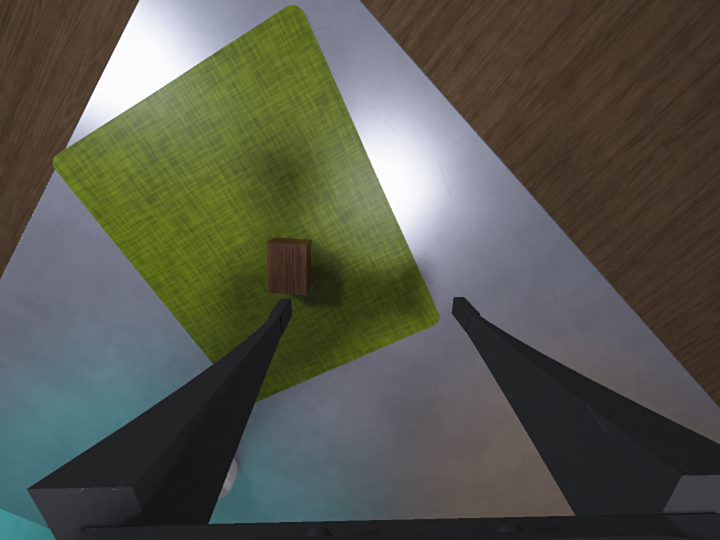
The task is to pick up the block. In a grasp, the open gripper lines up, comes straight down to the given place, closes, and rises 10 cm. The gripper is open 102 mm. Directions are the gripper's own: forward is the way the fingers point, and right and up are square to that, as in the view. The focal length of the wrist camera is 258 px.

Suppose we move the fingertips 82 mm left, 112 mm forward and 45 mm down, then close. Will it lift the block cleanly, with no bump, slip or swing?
No

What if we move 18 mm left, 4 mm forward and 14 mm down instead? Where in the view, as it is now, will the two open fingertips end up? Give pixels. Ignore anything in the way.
[267, 323] and [420, 321]

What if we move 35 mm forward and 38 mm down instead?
[306, 330] and [432, 329]

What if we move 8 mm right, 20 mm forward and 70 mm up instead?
[302, 191] and [465, 190]

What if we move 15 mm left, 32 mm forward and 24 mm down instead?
[284, 317] and [415, 315]

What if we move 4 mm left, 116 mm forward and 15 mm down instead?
[314, 272] and [409, 271]

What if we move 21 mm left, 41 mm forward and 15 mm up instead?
[275, 265] and [408, 264]

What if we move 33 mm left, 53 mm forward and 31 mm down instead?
[271, 313] and [389, 312]

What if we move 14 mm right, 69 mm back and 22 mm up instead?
[280, 336] and [564, 332]
